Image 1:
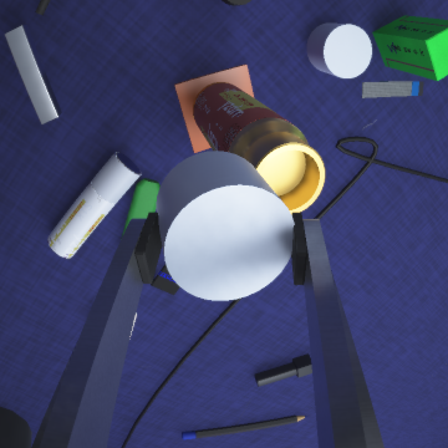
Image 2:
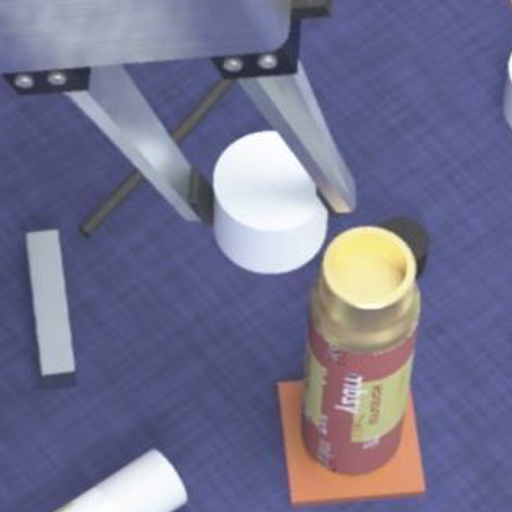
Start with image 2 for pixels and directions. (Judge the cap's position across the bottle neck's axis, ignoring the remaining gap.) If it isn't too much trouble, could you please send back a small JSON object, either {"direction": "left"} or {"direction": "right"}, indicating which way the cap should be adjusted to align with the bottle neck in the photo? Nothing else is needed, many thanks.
{"direction": "right"}
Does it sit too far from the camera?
Yes.
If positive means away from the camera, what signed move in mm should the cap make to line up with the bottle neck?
-3.2 mm
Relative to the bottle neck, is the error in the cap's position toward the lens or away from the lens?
Away from the lens
